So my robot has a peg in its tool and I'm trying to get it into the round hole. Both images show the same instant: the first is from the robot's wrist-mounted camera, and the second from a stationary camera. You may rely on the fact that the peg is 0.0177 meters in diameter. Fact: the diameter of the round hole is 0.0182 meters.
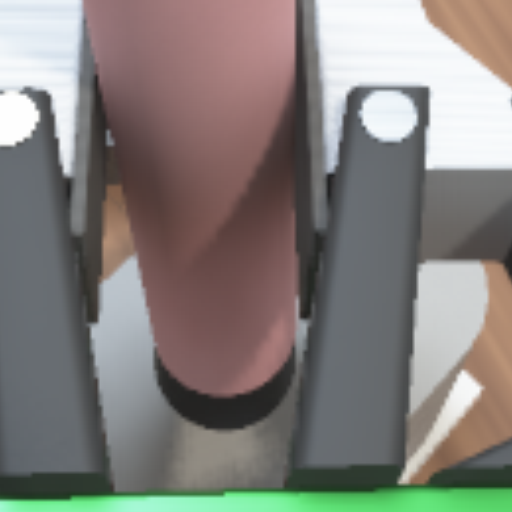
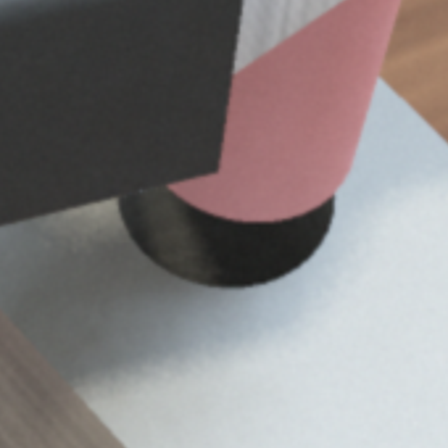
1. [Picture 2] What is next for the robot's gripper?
Swing the peg's back end 3° to the left and 4° nearer to the camera, pivoting on its tip. Move the peg 0.8 mm to the left. Then push it straight in.
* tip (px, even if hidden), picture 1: [225, 328]
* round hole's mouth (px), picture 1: [225, 355]
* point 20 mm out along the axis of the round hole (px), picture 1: [227, 297]
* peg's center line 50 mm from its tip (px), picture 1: [203, 118]
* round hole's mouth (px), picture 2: [226, 193]
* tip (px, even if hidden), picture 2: [243, 145]
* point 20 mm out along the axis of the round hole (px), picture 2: [247, 55]
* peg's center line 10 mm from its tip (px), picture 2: [262, 69]
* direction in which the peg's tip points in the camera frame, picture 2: [-0.11, 0.52, 0.85]
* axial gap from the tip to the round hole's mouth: 7.4 mm
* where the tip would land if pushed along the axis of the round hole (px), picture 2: [236, 194]
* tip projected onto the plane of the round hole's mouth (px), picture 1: [224, 348]
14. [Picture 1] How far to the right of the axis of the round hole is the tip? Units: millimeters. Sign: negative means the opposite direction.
-0.1
